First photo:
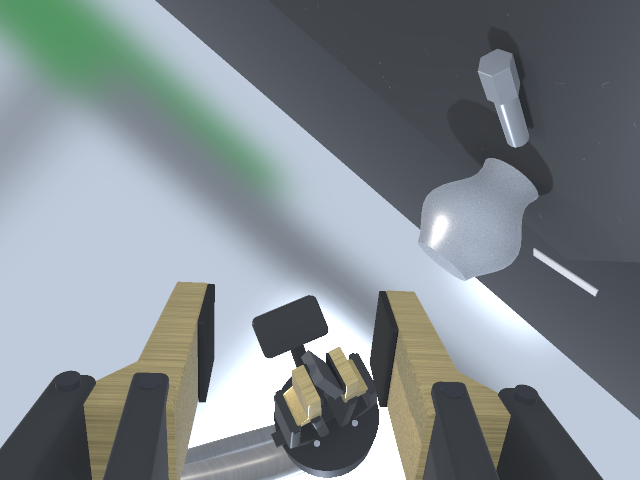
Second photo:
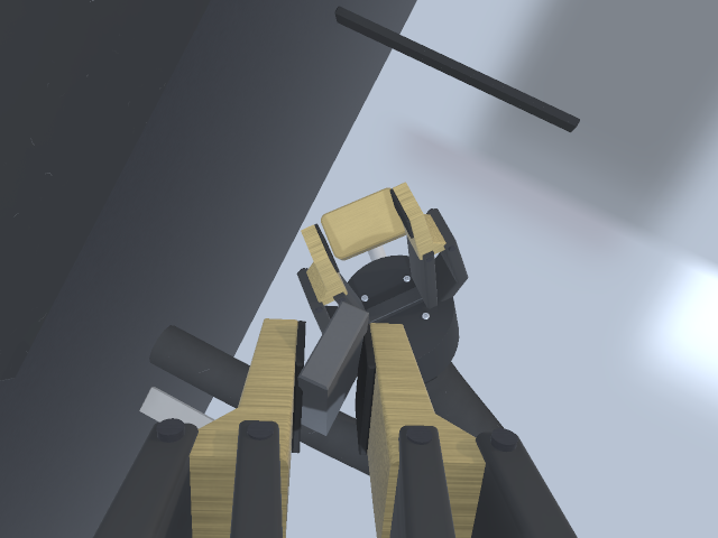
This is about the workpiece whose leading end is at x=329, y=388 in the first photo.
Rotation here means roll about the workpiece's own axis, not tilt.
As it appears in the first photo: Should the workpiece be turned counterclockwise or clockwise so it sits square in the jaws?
Clockwise
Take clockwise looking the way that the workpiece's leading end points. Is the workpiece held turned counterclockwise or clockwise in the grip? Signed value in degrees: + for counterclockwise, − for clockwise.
-25.5
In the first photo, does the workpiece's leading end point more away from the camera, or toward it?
Toward
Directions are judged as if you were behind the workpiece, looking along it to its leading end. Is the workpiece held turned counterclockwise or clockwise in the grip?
Clockwise
